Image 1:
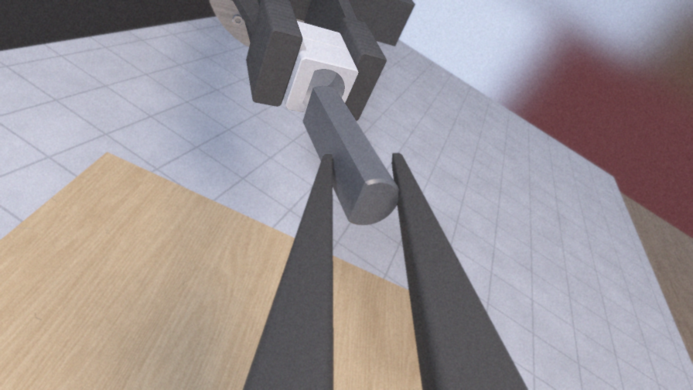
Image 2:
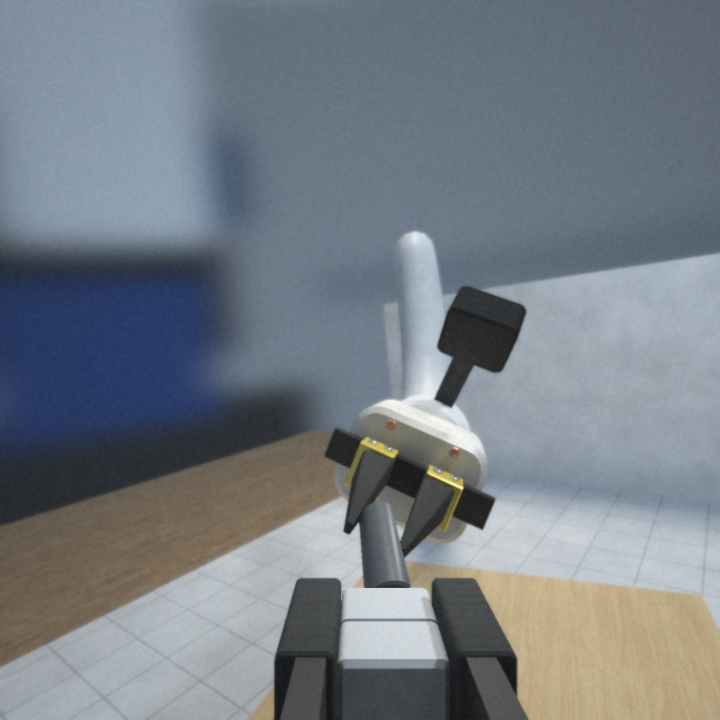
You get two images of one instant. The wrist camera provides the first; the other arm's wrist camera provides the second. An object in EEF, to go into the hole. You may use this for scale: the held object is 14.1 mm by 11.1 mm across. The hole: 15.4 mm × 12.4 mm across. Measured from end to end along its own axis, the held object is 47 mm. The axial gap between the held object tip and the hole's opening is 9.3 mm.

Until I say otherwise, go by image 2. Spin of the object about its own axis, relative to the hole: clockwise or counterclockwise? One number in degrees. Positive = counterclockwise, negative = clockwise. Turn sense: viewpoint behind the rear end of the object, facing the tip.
+1
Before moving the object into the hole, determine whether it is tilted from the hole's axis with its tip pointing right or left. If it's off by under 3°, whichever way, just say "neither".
neither
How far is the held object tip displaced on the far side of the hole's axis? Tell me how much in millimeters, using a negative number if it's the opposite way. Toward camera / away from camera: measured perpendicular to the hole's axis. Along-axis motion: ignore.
+0.5
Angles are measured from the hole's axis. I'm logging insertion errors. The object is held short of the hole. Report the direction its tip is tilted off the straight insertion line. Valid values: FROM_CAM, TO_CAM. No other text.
FROM_CAM
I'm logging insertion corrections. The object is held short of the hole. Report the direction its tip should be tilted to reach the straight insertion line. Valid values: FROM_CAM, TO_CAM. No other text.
TO_CAM
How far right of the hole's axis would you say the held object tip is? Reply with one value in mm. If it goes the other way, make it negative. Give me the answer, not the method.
+2.7
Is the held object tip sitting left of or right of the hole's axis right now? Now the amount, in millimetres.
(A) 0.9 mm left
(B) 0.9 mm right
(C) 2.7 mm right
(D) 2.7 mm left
C
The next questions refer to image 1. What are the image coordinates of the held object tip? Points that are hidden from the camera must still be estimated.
[319, 105]
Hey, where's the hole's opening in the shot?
[321, 90]
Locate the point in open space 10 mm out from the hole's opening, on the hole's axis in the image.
[328, 108]
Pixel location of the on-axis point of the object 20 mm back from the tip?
[338, 141]
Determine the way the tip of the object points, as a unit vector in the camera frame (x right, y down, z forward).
[-0.31, -0.63, 0.71]
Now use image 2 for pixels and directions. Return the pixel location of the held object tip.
[394, 608]
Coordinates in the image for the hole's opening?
[385, 630]
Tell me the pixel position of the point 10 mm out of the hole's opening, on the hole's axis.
[382, 606]
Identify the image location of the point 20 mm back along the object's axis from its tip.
[386, 563]
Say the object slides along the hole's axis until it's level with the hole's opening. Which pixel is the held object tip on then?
[397, 631]
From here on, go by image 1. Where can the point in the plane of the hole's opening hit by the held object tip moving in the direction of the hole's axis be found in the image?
[313, 89]
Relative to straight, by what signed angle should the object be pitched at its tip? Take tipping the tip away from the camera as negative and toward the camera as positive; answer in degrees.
+4°
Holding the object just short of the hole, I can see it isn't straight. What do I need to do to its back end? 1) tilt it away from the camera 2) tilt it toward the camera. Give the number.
1
